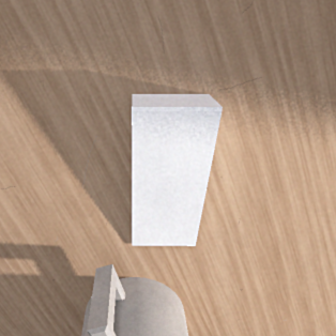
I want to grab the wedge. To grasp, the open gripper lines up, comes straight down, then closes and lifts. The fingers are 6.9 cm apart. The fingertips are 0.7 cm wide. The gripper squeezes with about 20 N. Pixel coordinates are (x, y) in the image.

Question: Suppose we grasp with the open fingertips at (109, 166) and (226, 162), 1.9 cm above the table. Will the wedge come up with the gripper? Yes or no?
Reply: Yes
